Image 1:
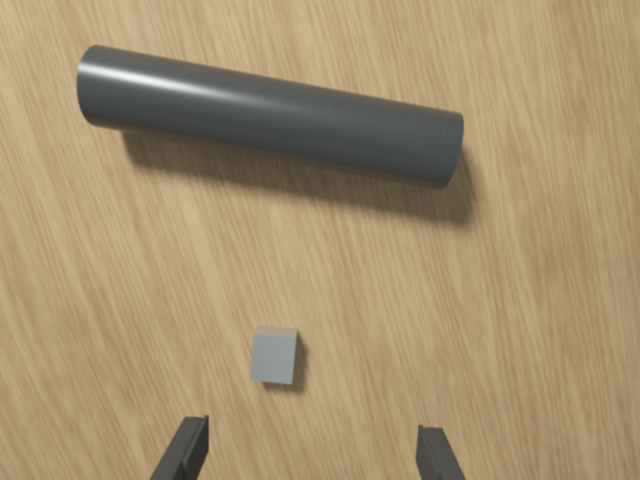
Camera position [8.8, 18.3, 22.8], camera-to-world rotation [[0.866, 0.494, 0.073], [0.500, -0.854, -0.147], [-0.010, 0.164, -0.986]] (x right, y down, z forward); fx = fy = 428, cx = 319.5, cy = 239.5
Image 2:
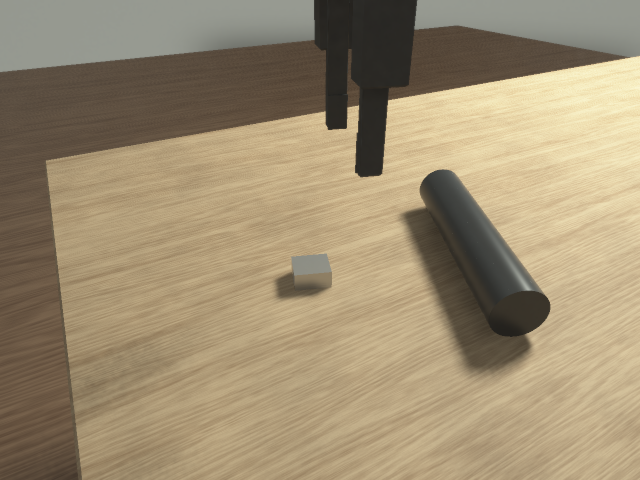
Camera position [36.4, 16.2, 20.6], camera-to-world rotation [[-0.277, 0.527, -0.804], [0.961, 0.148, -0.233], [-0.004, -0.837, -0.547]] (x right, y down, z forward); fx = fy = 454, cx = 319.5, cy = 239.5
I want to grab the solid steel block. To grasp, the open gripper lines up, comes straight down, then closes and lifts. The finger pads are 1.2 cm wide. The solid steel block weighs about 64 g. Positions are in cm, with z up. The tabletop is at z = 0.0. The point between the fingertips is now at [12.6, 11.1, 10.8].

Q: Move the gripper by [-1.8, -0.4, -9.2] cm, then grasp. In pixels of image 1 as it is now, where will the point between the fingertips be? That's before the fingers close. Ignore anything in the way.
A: [283, 318]

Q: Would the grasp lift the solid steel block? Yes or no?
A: No
